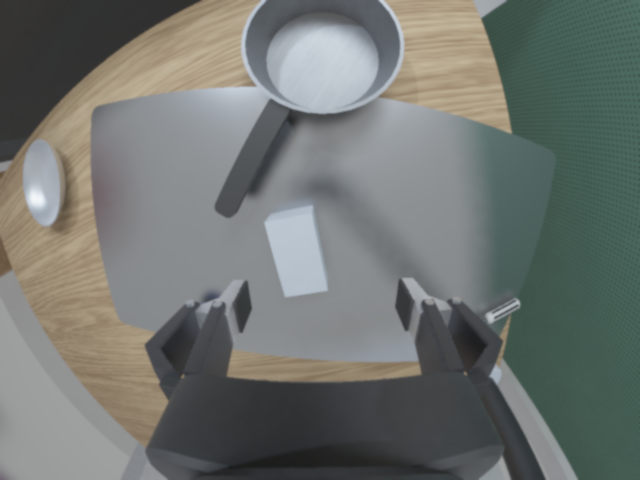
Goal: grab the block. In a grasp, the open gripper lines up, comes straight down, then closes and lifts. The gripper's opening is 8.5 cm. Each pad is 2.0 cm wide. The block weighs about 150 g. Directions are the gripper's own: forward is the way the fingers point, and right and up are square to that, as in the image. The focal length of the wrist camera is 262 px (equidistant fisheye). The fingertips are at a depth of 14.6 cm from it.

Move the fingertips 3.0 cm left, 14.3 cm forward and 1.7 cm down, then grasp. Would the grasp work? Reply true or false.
true

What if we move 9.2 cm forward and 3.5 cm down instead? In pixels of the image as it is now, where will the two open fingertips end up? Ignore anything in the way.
(278, 275) and (368, 274)

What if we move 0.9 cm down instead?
(252, 307) and (394, 305)

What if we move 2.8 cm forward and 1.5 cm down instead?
(262, 292) and (384, 291)

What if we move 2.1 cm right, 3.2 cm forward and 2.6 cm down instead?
(294, 302) and (408, 299)
